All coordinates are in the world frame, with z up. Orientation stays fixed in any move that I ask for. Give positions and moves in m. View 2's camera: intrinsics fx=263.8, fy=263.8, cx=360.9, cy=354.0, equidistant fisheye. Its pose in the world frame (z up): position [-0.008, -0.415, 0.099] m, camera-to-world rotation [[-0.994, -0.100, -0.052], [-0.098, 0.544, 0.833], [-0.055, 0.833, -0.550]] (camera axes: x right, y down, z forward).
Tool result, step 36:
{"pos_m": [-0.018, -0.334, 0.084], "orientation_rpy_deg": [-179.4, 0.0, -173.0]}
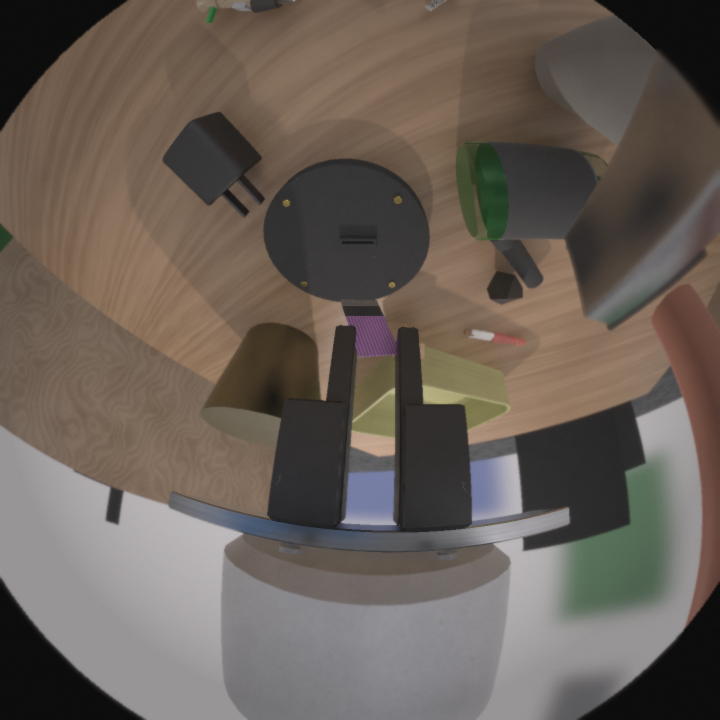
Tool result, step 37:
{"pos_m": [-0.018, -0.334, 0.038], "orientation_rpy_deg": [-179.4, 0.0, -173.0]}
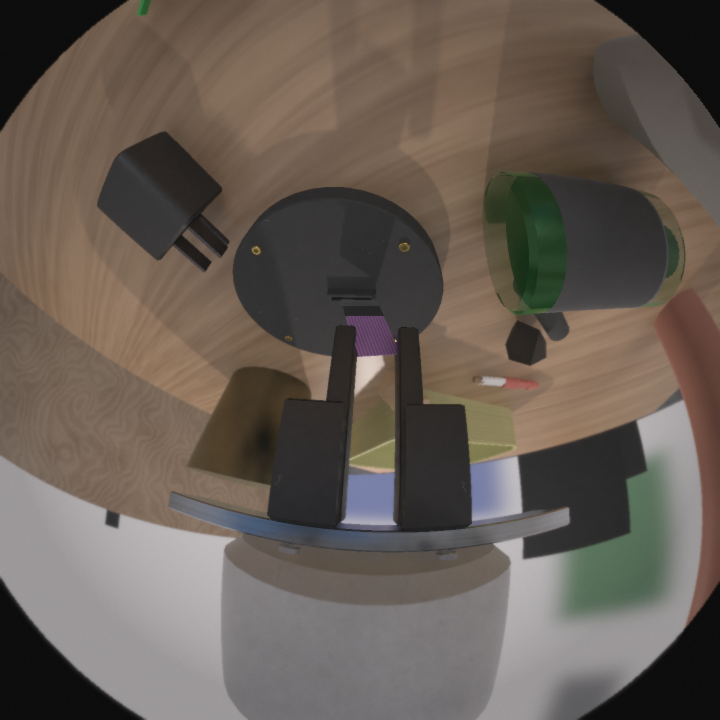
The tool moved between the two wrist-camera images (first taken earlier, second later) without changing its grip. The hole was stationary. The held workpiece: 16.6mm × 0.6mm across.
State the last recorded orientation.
[-179.4, 0.0, -173.0]

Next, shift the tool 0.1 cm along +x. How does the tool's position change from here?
[0.001, 0.000, 0.000]
